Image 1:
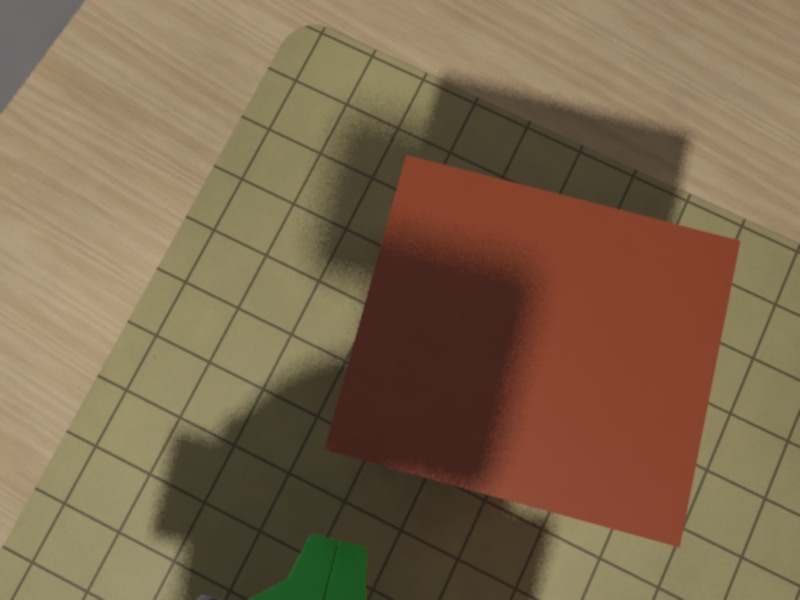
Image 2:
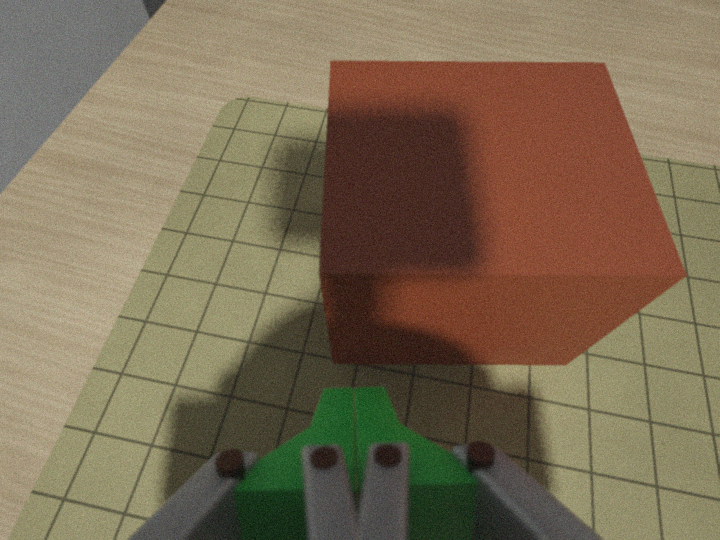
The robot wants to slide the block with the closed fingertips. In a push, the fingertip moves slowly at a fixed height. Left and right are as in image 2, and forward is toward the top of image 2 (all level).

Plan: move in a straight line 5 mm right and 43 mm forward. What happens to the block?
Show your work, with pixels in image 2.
The push goes from (355, 432) to (376, 259).
In image 2, it goes mostly up.
The center of mass is at (457, 225). Projected to the push's height, it's at (462, 212).
The push's line passes left of the center of mass.
Pushing up, left of the center of mass, turns it clockwise.
Answer: It slides, and turns clockwise by about 15° (seen from above).
